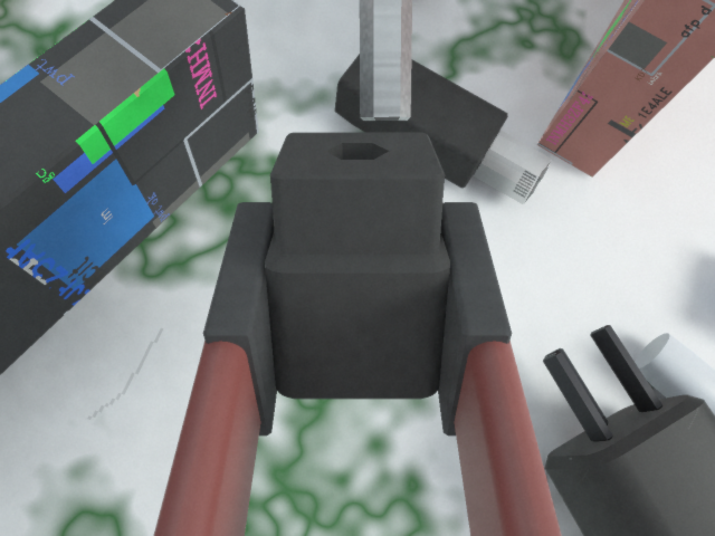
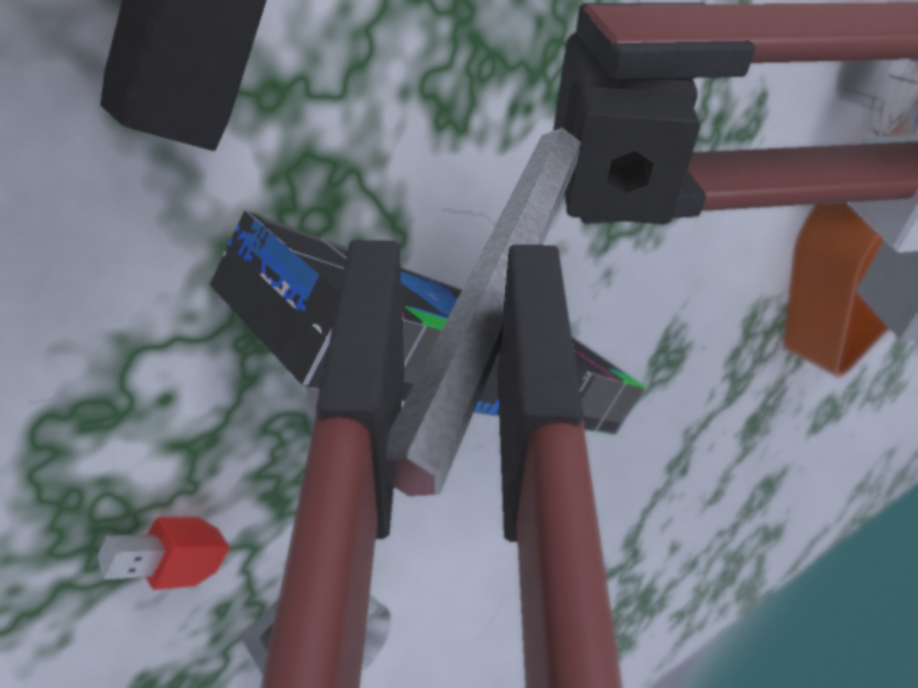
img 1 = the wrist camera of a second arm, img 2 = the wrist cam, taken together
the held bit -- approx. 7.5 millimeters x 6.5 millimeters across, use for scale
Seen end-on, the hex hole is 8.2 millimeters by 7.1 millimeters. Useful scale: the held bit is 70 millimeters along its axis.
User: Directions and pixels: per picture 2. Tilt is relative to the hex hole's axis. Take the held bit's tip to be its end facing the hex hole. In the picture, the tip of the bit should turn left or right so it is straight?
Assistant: left

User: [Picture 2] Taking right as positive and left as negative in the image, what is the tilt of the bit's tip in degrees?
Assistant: 14°

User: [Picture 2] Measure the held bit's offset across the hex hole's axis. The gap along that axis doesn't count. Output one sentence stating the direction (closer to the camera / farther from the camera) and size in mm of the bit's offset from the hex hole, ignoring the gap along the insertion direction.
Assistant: The bit is 8 mm closer to the camera.

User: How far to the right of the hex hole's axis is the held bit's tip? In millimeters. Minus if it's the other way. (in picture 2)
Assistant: -11

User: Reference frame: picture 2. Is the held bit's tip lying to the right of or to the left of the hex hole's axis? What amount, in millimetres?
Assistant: 11 mm left

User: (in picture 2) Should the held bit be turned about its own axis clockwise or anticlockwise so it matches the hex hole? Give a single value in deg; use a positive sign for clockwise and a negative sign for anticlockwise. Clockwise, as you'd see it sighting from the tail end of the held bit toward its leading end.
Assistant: 1

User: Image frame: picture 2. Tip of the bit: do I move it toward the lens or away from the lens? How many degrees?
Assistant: Toward the lens, 4°

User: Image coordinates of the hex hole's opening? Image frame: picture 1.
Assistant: (357, 150)

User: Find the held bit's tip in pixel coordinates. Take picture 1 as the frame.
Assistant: (385, 120)

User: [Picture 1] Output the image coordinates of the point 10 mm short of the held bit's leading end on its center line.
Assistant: (385, 48)

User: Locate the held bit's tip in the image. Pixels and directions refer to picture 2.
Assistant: (560, 147)

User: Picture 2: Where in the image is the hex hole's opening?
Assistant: (630, 172)

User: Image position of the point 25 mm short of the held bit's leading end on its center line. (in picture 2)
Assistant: (522, 228)

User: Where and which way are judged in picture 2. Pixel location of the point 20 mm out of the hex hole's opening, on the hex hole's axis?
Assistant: (644, 241)

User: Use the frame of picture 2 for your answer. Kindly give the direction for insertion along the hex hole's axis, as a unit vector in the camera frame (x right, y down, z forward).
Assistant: [0.07, -0.69, 0.72]

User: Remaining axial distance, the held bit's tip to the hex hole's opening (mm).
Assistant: 1 mm

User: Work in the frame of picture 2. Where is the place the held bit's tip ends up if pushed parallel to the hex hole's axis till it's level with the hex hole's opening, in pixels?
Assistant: (559, 145)

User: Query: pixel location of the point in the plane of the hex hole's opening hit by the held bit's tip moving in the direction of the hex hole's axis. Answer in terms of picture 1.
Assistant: (385, 126)

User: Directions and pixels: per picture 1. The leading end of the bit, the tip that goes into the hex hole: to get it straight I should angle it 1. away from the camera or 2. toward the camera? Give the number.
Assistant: 1

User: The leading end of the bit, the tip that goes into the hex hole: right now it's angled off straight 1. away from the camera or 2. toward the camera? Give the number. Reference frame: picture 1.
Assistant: 2
